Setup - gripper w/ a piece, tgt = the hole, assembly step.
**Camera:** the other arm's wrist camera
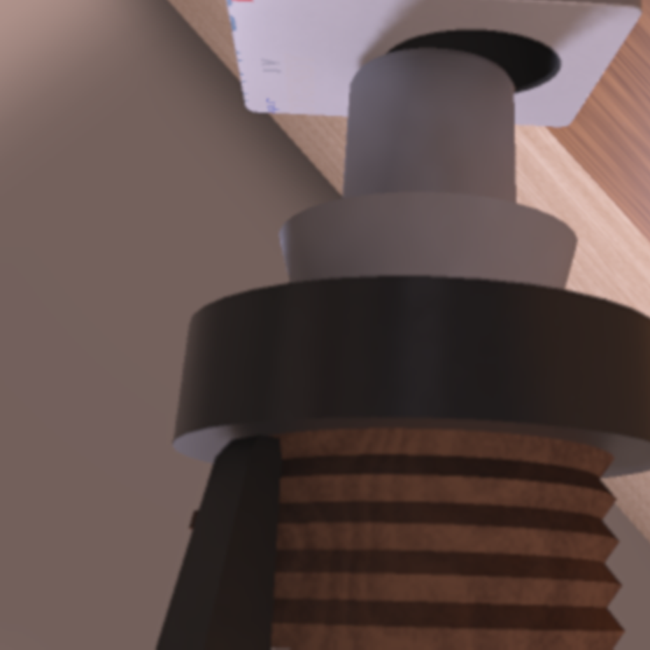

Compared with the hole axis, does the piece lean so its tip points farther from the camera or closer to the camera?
Farther

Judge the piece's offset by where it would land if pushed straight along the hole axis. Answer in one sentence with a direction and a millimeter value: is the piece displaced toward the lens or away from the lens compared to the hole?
It is displaced 4.4 mm away from the lens.
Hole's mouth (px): [471, 66]
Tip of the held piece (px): [431, 85]
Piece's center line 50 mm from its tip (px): [423, 470]
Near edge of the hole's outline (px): [473, 30]
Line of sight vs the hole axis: 67°
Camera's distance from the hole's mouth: 14.4 cm
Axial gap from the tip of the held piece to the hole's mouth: 1.1 mm
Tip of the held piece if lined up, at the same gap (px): [471, 73]
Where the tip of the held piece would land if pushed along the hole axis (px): [432, 77]
